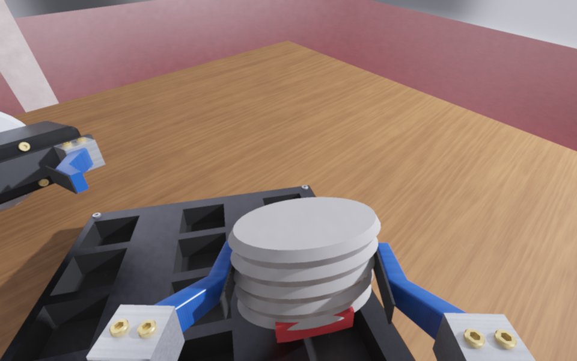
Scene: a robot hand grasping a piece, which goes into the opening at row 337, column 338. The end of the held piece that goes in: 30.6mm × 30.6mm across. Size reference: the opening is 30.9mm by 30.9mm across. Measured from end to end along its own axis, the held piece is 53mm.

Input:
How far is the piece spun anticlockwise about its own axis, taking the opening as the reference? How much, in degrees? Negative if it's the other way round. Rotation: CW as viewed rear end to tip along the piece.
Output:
-1
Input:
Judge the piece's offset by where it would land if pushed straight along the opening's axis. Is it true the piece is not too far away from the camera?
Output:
No
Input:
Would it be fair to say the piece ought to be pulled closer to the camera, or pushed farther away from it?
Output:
pulled
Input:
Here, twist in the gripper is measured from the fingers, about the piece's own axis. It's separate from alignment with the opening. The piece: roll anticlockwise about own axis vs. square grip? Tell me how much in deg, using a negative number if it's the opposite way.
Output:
15
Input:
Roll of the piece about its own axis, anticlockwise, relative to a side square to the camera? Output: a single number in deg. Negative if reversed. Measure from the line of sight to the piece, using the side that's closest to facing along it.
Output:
15
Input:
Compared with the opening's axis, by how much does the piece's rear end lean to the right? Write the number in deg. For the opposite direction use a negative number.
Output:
0
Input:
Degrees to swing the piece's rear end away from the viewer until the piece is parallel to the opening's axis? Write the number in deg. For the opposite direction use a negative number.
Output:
0
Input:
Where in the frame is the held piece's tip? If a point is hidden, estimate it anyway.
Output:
x=305, y=316
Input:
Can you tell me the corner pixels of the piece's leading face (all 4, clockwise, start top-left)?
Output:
x=280, y=303, x=320, y=295, x=333, y=331, x=289, y=341
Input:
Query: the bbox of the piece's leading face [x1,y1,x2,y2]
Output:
[280, 295, 333, 341]
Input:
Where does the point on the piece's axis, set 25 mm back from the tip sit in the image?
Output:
x=306, y=276
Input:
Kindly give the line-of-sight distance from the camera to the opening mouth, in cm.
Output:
15.2 cm
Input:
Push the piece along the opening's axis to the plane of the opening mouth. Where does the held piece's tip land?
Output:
x=305, y=327
